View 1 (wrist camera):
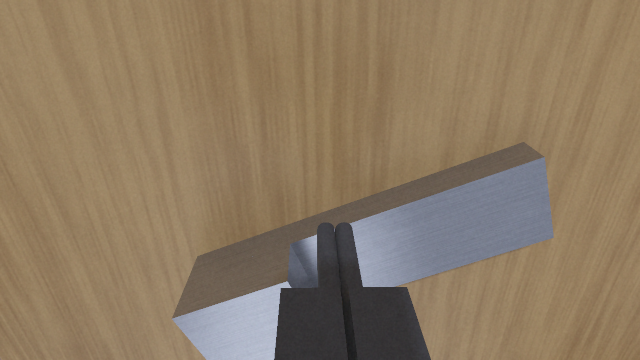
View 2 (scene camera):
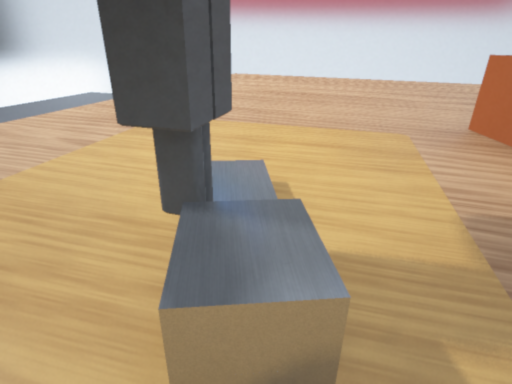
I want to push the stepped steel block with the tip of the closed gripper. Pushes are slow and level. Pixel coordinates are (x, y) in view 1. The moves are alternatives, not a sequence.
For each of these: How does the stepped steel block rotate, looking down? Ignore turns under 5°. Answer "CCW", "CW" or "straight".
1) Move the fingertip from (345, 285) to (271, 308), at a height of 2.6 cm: straight
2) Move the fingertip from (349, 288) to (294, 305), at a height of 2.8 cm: straight
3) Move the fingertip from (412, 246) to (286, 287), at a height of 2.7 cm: straight
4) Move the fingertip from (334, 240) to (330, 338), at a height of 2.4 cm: straight
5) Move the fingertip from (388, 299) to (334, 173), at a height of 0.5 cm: CCW
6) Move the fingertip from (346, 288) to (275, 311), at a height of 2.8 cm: straight
